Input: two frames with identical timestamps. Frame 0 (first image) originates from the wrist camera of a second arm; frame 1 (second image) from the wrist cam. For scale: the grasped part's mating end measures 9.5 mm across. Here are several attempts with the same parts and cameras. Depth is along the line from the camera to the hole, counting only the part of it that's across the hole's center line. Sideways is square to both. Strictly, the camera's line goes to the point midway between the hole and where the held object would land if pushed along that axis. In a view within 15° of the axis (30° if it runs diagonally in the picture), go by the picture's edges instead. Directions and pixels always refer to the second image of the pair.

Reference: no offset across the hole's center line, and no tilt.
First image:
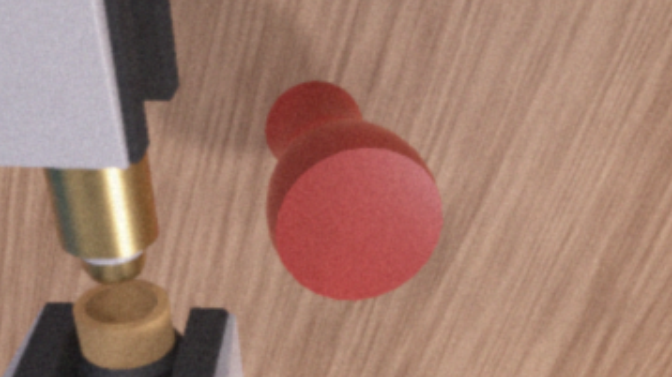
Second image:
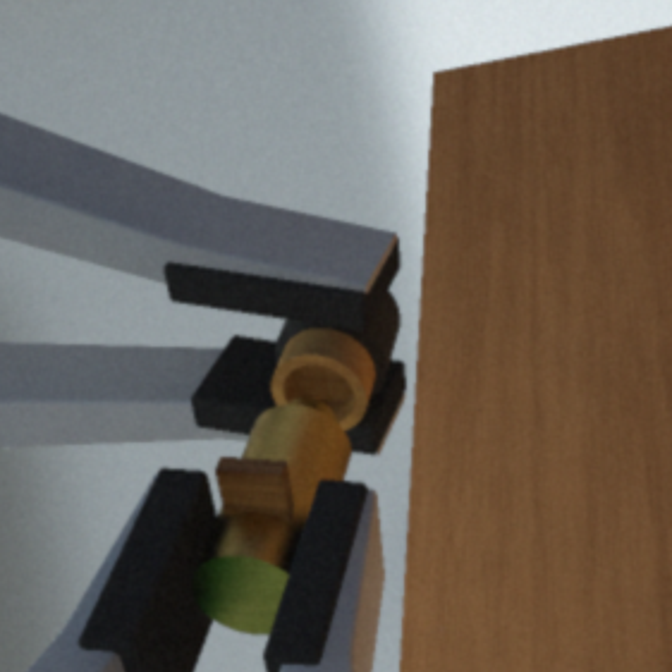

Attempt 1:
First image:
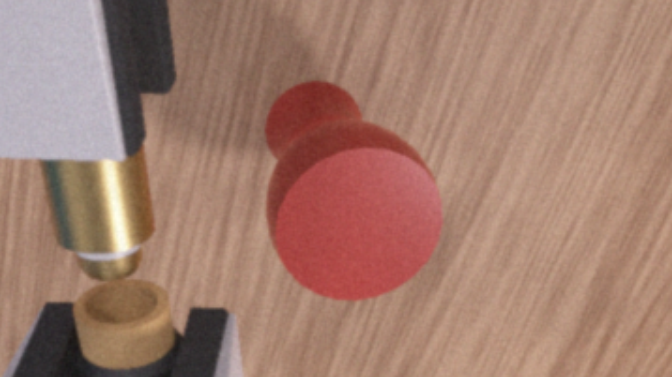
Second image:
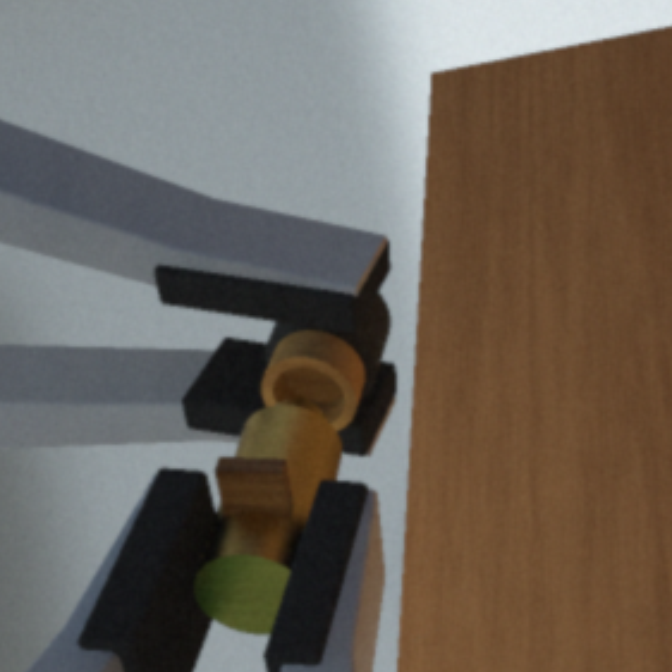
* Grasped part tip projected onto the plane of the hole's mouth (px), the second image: [308, 394]
